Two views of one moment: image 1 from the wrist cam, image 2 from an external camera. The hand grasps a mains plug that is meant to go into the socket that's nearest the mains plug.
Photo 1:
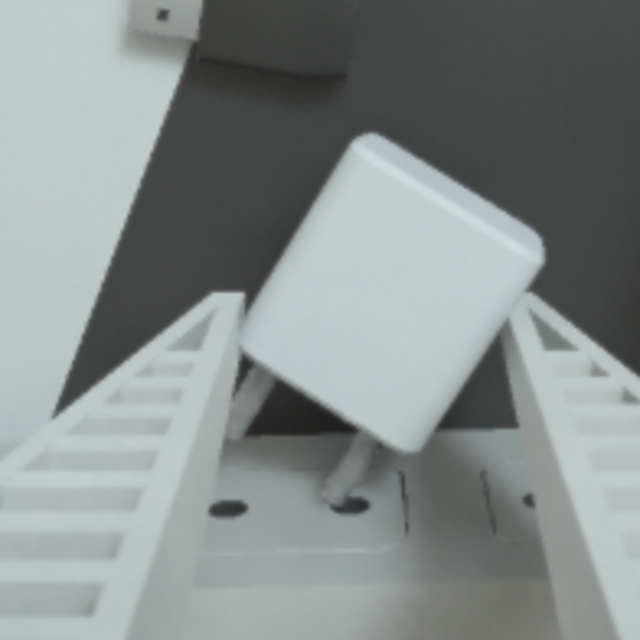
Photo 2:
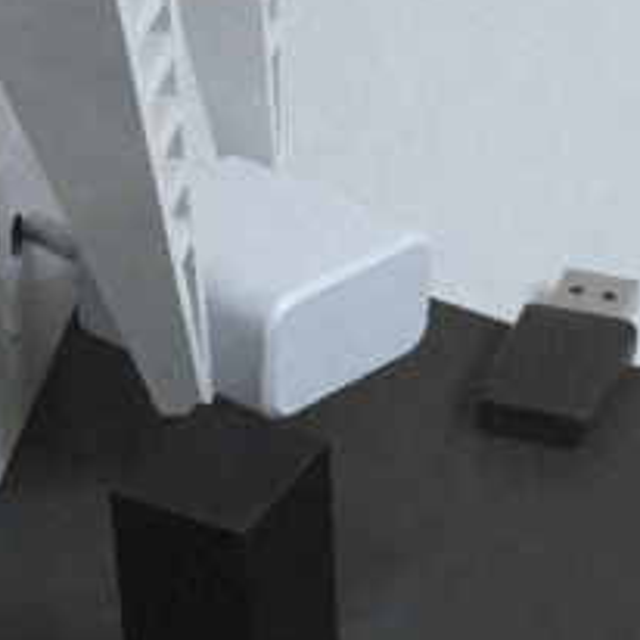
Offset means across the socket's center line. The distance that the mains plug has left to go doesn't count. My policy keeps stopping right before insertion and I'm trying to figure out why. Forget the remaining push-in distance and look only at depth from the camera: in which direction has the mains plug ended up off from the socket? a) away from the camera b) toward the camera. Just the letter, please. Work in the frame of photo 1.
a
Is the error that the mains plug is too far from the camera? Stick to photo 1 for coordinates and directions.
Yes
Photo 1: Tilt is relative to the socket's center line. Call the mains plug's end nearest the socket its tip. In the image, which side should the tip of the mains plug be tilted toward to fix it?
Right
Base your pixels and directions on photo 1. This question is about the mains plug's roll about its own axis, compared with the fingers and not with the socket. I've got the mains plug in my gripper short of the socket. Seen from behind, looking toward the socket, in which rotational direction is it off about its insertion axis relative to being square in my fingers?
Clockwise
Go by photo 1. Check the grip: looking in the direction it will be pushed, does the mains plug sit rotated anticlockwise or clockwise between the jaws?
It sits rotated clockwise between the jaws.
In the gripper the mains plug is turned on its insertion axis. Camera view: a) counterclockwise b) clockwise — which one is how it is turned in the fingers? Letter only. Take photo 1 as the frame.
b
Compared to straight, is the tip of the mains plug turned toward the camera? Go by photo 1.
No
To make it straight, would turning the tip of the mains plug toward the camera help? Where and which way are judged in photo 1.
Yes
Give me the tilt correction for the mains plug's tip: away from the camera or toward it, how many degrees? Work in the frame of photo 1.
Toward the camera, 5°
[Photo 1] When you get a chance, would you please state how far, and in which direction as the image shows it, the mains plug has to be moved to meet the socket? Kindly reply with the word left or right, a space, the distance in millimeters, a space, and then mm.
right 1 mm
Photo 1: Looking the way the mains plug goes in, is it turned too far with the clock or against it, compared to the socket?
With it
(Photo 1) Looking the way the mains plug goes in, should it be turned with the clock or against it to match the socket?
Against it
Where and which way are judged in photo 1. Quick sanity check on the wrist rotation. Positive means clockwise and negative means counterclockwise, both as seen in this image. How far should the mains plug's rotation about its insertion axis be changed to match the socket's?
-8°
